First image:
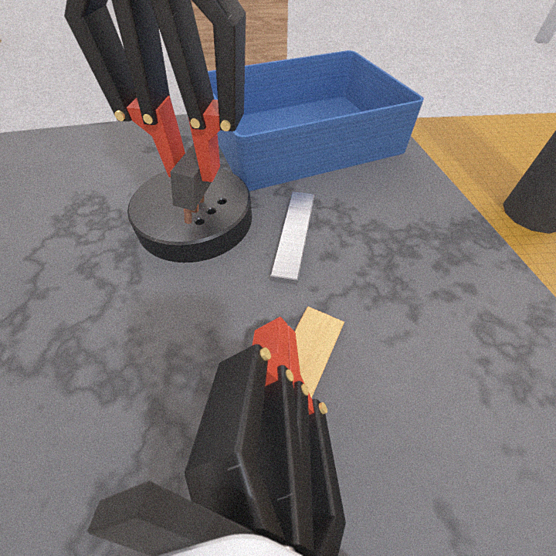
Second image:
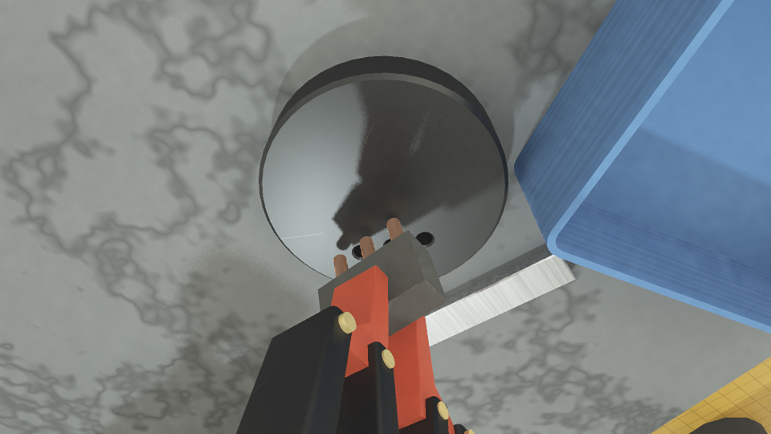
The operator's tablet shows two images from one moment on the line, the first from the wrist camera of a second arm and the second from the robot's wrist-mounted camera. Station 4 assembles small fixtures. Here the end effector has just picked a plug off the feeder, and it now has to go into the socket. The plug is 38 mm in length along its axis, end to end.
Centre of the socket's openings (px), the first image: [211, 210]
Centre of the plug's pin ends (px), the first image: [194, 210]
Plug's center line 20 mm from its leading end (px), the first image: [194, 184]
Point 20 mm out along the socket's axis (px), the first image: [205, 186]
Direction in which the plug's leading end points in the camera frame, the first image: [-0.19, 0.65, 0.74]
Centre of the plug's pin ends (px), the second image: [366, 241]
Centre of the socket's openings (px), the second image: [392, 246]
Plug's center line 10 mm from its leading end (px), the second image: [370, 260]
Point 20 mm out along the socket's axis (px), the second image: [393, 282]
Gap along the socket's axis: 3.2 mm
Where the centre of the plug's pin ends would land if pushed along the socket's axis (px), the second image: [366, 236]
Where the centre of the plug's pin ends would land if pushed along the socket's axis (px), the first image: [195, 214]

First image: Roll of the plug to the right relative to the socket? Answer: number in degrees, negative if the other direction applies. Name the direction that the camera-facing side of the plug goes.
22

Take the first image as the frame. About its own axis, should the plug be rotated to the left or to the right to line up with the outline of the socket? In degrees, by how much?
22° left

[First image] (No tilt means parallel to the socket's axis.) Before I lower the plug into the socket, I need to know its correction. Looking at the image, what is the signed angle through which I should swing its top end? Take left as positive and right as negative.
11°

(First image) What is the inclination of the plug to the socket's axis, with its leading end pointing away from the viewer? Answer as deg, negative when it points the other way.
-1

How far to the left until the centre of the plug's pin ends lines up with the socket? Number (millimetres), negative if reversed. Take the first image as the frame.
-10.6

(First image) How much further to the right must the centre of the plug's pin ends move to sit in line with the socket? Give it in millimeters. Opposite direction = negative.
10.6

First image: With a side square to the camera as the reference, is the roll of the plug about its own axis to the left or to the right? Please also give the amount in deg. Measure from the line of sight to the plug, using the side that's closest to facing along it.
20° left
